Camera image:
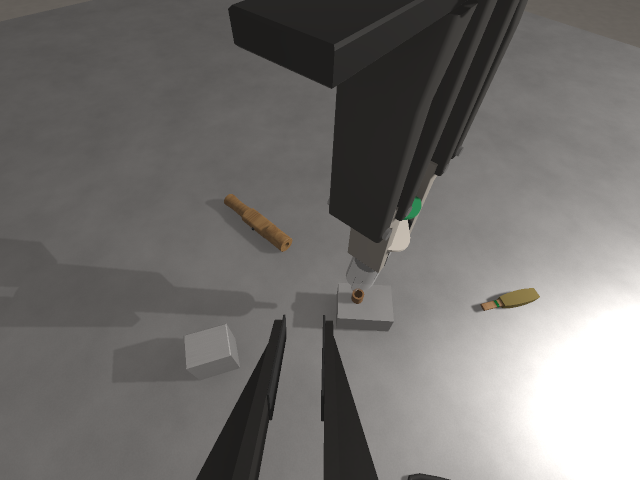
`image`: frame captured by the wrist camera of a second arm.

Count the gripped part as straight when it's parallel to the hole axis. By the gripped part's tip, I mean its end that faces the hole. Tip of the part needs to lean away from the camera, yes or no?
Yes

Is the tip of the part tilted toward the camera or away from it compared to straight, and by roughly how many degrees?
Toward the camera, 3°

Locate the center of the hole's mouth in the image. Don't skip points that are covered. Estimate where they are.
(358, 293)

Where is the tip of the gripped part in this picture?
(354, 288)

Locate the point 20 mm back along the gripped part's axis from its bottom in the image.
(361, 274)

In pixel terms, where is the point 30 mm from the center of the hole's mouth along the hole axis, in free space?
(363, 273)

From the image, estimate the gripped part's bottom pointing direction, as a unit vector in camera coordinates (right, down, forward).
[-0.14, 0.59, 0.79]

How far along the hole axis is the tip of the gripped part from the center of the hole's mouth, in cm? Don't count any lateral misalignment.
0.81 cm

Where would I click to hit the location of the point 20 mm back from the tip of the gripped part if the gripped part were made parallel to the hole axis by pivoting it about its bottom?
(357, 274)

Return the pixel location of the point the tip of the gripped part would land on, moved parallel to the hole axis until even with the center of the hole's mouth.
(353, 293)

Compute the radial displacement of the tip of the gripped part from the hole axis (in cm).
0.38
